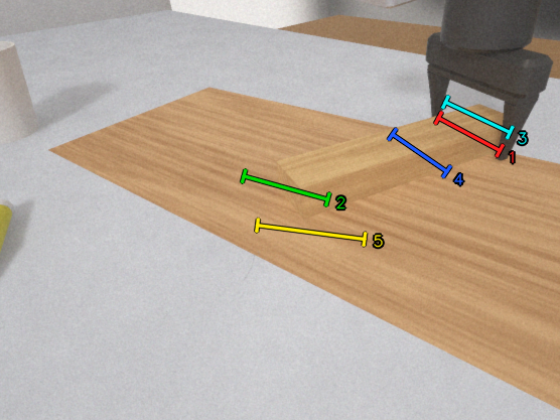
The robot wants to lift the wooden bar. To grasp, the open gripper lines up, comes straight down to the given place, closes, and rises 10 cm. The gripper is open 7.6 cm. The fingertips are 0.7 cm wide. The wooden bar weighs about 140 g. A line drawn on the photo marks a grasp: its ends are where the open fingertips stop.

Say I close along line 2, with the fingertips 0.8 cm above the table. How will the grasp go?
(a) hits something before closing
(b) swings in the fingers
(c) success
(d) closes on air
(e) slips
a
